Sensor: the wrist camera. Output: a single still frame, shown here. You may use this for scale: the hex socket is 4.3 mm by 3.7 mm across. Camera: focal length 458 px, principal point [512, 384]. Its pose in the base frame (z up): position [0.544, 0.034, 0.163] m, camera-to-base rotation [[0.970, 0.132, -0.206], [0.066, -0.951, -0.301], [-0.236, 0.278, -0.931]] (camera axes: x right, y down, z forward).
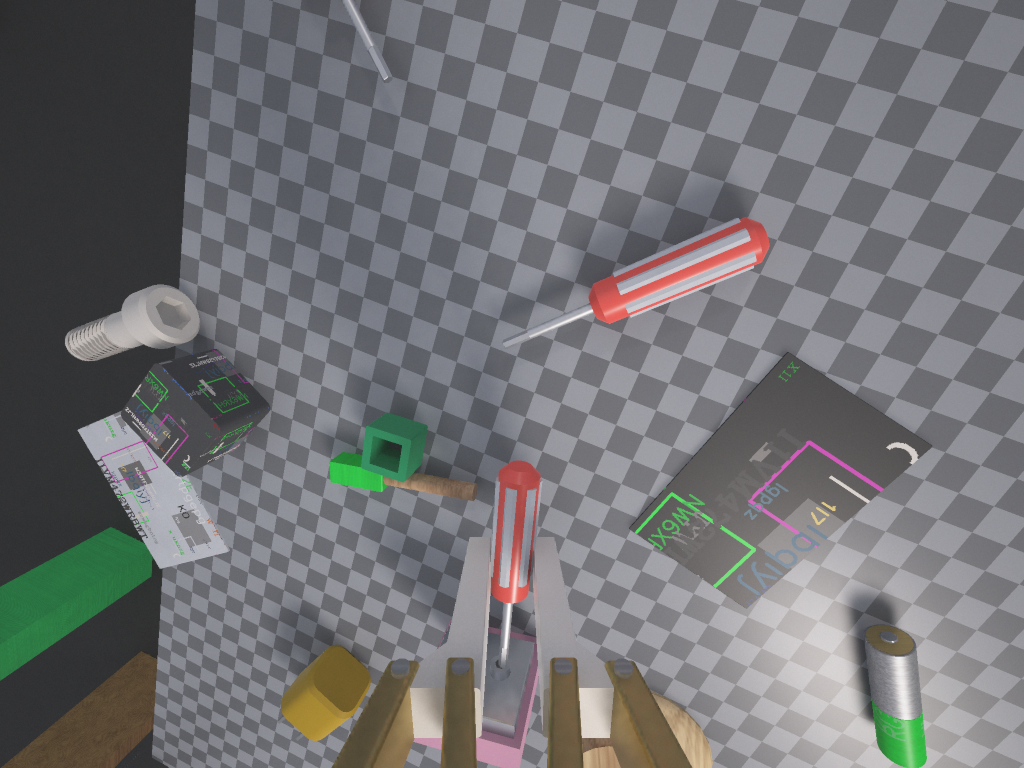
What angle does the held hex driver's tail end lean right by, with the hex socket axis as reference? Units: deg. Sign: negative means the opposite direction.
2

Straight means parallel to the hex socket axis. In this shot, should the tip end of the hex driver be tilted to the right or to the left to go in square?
It should be tilted to the right.

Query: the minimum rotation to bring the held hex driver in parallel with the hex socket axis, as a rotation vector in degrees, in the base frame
[0, 0, 2]

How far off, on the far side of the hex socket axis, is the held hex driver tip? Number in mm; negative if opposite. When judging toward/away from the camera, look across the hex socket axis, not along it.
-0.6

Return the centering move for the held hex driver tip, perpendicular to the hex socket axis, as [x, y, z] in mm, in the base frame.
[-1.1, 0.0, -0.3]

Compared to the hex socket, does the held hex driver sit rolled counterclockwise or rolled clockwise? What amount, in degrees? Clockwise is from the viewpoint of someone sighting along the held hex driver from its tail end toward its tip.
Unclear from this view: probably between 2° counterclockwise and 32° counterclockwise. A closer look or another angle would help.

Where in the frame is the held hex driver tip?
[502, 664]

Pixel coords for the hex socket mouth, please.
[500, 663]

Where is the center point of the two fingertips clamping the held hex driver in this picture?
[511, 555]

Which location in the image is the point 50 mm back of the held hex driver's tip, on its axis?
[512, 558]

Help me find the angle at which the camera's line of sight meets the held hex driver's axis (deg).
41°

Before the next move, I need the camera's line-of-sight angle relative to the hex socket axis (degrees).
41°

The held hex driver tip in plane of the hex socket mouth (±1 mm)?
yes

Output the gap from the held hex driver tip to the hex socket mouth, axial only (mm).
0.2 mm

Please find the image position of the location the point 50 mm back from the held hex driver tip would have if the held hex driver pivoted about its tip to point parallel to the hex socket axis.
[506, 557]

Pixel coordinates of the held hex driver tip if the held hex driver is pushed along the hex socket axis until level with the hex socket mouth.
[502, 665]
